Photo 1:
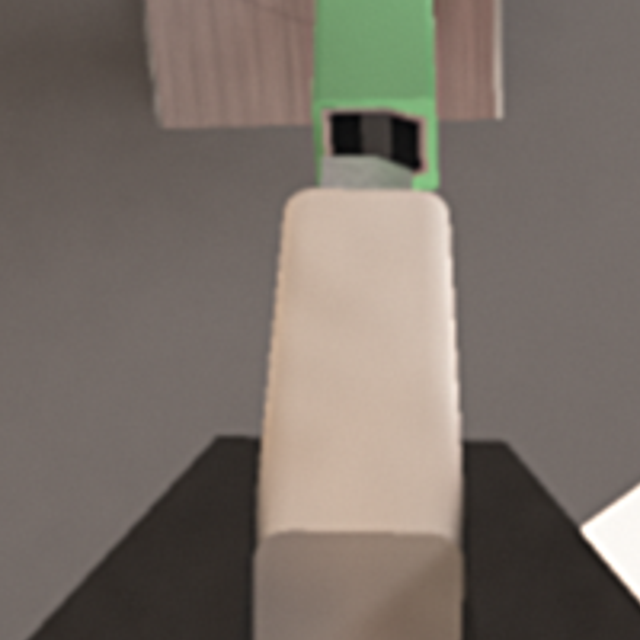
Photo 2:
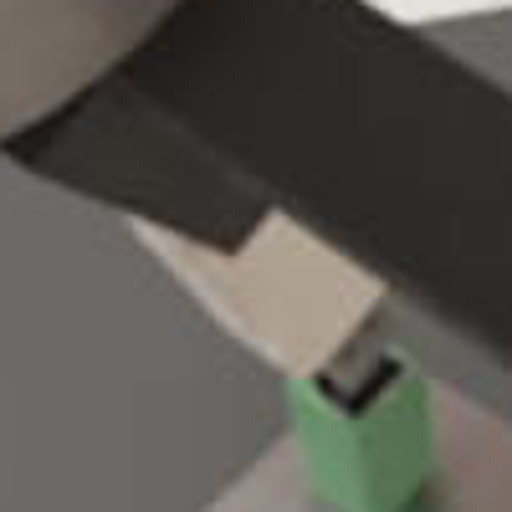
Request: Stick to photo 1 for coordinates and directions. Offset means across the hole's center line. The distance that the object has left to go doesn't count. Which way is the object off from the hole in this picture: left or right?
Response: left
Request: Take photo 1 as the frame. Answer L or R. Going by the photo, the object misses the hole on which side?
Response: L
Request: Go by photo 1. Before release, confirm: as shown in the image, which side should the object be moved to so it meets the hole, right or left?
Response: Right
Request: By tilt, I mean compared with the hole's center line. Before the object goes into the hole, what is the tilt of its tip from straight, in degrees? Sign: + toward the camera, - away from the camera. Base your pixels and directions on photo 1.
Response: -19°
